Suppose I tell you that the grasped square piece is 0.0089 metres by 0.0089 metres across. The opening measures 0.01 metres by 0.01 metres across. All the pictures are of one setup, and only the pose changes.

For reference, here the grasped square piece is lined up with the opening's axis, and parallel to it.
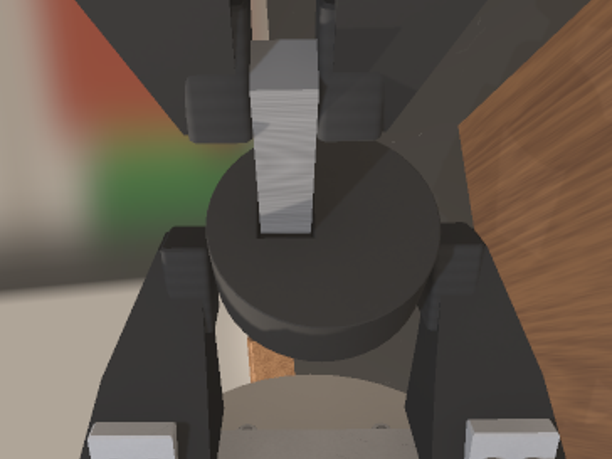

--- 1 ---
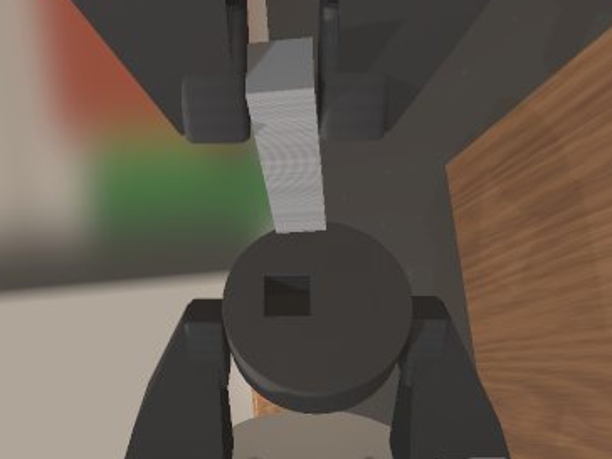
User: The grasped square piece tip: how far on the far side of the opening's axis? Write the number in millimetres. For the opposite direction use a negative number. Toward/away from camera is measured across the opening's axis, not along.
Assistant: +2.2
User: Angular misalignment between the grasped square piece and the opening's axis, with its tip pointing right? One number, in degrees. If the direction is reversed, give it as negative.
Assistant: +5
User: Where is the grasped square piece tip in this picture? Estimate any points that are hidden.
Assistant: (300, 210)
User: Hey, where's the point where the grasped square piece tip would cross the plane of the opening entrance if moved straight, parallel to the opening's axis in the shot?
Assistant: (298, 286)
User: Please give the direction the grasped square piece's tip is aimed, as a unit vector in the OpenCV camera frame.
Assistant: [0.12, 0.42, 0.90]

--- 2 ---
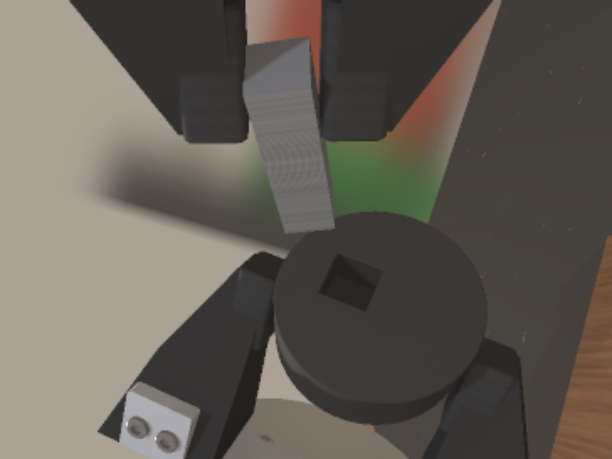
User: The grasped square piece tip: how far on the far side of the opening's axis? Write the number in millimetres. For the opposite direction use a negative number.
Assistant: +3.9
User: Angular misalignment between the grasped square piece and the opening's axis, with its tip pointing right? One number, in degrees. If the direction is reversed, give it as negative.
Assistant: +9
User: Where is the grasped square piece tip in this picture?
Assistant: (309, 210)
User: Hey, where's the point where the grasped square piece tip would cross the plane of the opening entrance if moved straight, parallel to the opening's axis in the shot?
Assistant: (307, 258)
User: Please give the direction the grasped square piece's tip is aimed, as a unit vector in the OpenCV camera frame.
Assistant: [0.18, 0.42, 0.89]

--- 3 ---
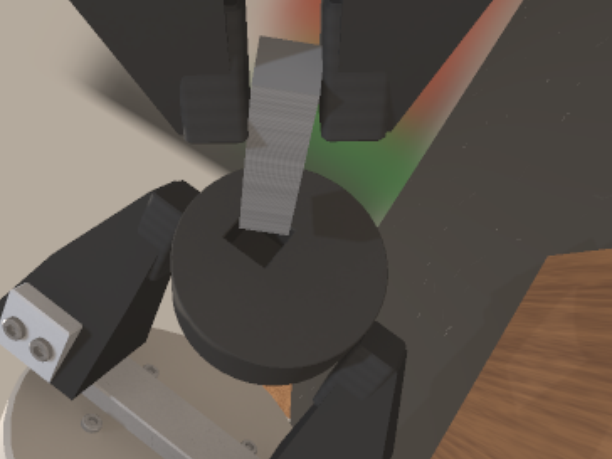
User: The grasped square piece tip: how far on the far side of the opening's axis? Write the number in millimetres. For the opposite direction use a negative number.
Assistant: +0.3
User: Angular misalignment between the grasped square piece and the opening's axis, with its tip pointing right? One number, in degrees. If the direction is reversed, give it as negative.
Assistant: +4
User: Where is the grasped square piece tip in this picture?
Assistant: (266, 211)
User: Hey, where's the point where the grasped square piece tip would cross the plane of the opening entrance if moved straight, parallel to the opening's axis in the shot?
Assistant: (260, 232)
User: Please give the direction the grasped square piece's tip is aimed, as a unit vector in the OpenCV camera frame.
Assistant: [-0.10, 0.43, 0.90]

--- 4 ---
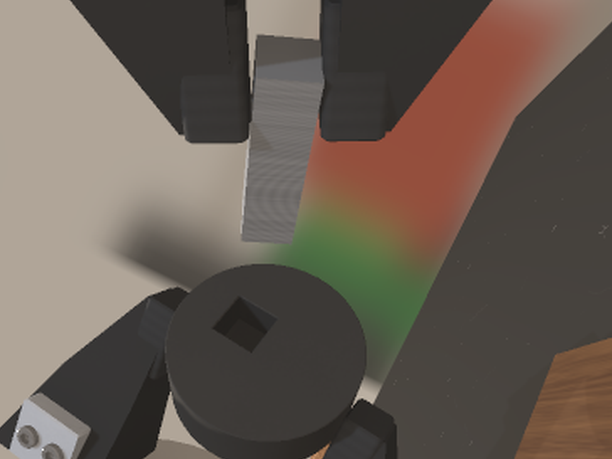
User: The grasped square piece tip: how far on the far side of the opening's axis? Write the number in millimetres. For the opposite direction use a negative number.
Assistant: +3.8
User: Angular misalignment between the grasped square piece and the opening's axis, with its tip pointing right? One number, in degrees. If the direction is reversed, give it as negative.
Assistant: -2
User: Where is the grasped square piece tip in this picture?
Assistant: (266, 223)
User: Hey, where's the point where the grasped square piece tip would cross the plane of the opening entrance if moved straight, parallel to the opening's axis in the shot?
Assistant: (259, 308)
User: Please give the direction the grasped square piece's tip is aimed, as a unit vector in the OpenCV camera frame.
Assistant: [-0.10, 0.53, 0.84]

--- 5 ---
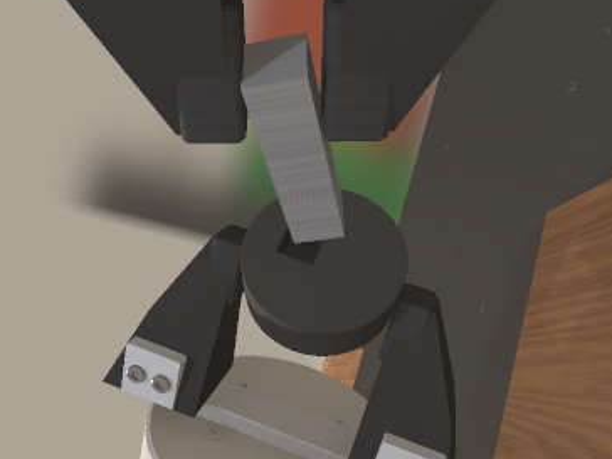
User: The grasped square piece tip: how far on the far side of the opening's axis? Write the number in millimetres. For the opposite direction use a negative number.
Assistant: -21.3
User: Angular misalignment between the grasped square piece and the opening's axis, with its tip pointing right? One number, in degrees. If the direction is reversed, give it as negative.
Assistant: +12
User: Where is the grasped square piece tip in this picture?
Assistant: (318, 220)
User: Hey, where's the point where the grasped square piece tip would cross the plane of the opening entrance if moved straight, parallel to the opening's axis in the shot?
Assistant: (311, 318)
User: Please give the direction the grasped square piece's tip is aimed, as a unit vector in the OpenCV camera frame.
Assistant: [0.23, 0.51, 0.83]

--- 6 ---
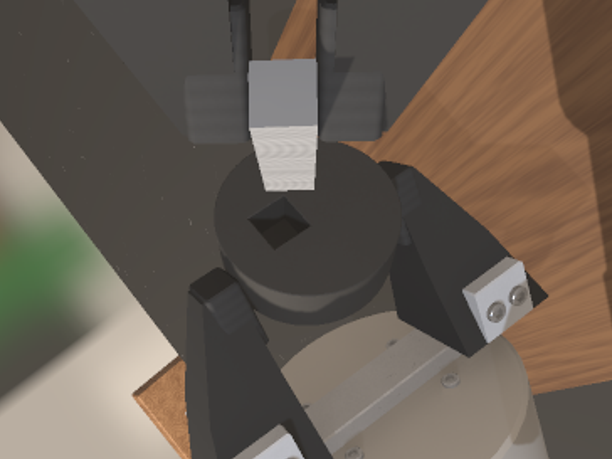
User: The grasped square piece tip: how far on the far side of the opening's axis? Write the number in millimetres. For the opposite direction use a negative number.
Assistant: -4.0
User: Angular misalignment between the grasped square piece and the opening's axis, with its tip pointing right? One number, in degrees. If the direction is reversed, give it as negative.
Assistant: +1
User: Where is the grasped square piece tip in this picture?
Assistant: (289, 166)
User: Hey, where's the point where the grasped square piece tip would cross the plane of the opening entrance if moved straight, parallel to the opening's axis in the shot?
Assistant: (290, 236)
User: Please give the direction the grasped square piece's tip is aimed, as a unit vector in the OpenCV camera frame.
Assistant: [0.05, 0.06, 1.00]

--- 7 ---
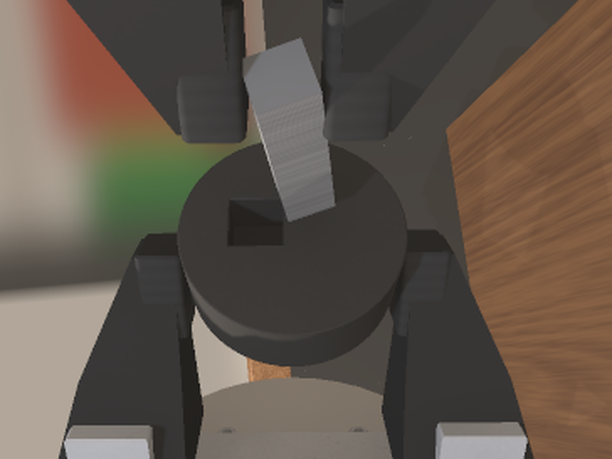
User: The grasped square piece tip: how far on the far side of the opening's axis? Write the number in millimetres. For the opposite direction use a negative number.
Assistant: +3.6
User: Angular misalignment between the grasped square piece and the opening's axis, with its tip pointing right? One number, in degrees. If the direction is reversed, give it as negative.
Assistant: +7
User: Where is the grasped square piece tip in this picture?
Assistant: (304, 193)
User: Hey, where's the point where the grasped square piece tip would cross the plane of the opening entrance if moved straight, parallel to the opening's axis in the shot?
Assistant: (304, 203)
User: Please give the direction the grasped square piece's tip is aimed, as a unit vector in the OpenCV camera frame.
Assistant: [0.14, 0.28, 0.95]
